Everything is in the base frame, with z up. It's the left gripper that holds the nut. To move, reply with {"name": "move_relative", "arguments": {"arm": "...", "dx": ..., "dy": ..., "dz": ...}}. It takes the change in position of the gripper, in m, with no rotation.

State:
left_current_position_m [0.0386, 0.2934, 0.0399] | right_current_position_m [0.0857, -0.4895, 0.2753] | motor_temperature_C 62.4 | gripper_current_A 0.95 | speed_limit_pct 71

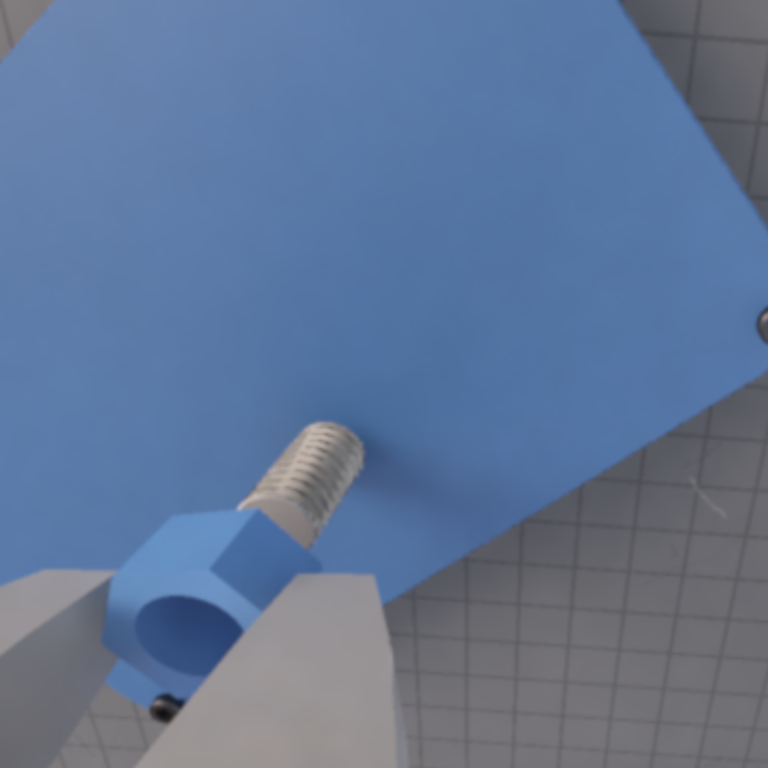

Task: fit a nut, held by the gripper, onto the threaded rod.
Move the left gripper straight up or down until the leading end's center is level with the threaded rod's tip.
{"name": "move_relative", "arguments": {"arm": "left", "dx": 0.0000, "dy": 0.0000, "dz": -0.0061}}

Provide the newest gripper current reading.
0.95 A
